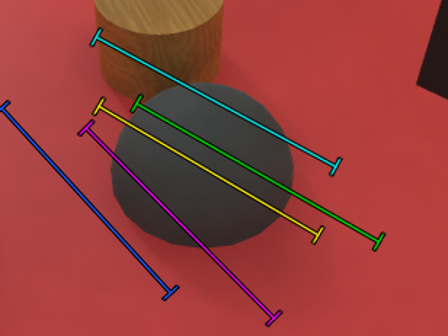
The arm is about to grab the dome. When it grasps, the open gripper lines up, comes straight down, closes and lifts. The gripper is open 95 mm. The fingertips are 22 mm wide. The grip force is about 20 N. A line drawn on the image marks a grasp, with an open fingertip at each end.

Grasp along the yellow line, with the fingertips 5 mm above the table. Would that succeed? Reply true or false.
true
